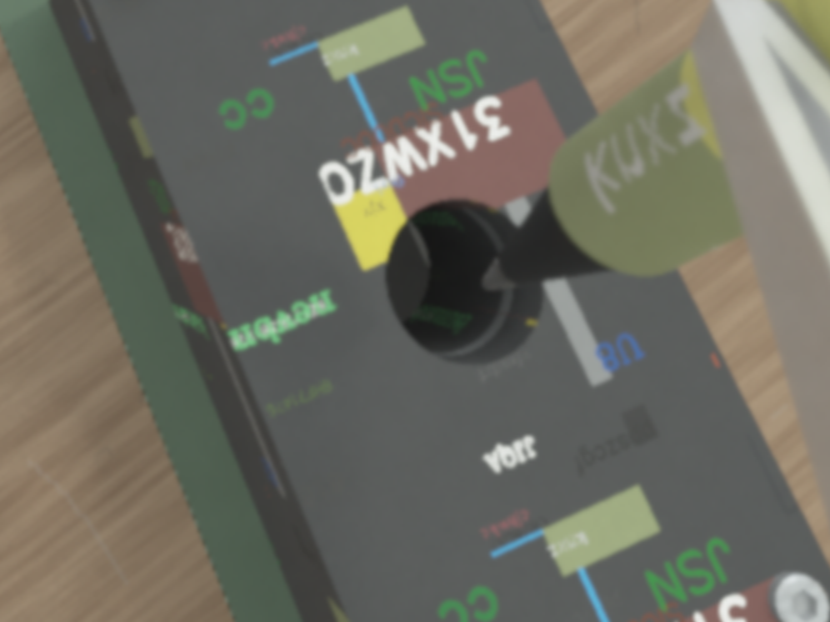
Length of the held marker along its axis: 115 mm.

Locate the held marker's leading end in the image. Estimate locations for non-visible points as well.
[488, 283]
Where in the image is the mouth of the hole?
[464, 280]
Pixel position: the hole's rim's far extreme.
[543, 293]
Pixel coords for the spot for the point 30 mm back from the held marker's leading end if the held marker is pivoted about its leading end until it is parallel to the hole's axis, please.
[648, 309]
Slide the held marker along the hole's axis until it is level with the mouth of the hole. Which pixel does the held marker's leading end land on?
[423, 273]
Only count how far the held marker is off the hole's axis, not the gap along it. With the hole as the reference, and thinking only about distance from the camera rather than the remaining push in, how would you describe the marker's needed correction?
Further from the camera
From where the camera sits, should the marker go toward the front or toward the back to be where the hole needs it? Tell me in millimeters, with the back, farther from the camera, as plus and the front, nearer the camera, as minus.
+4.7 mm
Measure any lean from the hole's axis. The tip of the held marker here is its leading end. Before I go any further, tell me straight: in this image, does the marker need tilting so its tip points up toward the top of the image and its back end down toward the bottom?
Yes
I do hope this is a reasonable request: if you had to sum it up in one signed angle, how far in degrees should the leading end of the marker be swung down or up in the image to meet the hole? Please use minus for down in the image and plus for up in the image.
+18°
